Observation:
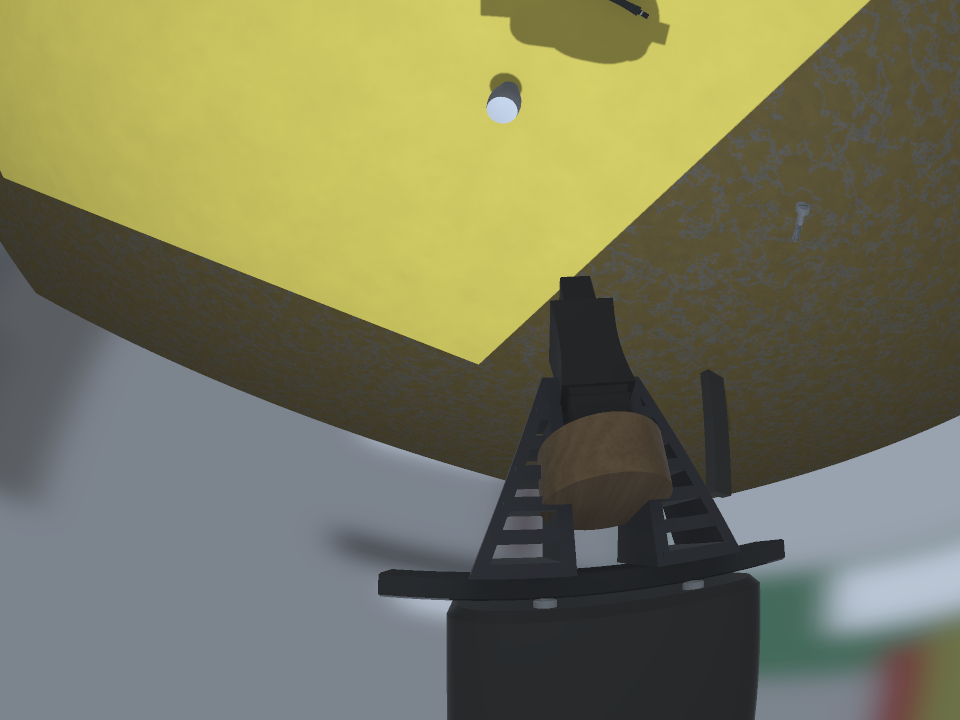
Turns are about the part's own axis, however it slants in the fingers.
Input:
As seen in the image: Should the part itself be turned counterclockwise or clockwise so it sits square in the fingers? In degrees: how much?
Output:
Clockwise, 6°

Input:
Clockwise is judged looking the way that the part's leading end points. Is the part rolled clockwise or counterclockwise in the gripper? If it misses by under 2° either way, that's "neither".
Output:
Counterclockwise
